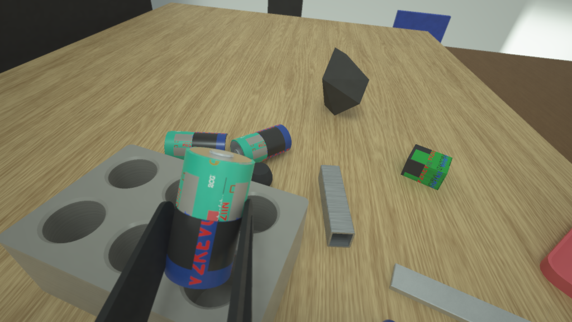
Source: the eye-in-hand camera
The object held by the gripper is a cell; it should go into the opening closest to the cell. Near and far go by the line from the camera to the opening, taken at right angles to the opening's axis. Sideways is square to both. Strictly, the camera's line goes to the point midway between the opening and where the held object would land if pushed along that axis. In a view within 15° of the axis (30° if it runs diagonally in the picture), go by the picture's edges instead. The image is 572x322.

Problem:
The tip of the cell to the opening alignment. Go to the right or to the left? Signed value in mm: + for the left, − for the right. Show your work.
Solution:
Tip at [198, 269], opening at [214, 274]
Gap along the axis ≈ 9.9 mm
Pushed straight in, it lands at [200, 279]
Its miss has a component of 15.2 px to the left
Scale that way ≈ 1.97 px/mm
Offset = 15.2 / 1.97 = 7.7 mm
=> -7.7

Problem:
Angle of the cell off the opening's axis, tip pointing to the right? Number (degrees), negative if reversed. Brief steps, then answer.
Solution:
Tip at [198, 269]
50 mm back along its center line: [217, 176]
If it were straight, that would be at [184, 202]
The difference has a component of 37.7 px to the right
At about 2.34 px/mm, that's 37.7 / 2.34 = 16.1 mm
Its top leans asin(16.1 / 50) = 19° that way, so its tip points to the left
=> -19

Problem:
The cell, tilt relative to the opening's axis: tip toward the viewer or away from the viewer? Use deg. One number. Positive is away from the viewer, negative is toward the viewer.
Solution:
-26

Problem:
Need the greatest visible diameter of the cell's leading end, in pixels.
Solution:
67 px

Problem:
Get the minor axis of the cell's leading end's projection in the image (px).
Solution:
36 px

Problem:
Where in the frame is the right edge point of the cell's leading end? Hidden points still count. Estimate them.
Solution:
[230, 270]

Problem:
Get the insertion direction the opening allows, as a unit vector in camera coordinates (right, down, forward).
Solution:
[-0.08, 0.78, 0.62]

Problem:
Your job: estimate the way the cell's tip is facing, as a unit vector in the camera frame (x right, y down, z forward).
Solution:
[-0.23, 0.96, 0.13]

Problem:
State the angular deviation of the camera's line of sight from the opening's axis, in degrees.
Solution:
31°

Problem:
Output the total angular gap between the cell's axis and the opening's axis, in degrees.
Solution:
31°
